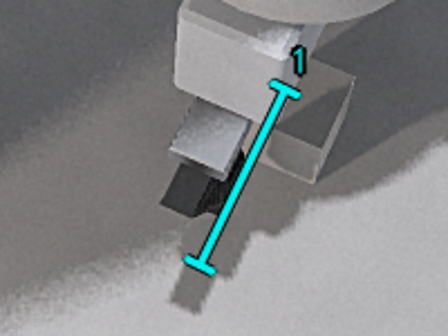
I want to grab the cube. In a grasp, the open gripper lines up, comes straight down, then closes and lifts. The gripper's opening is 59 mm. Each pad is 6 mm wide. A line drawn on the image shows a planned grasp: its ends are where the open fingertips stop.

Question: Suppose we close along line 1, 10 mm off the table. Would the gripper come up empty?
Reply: Yes.
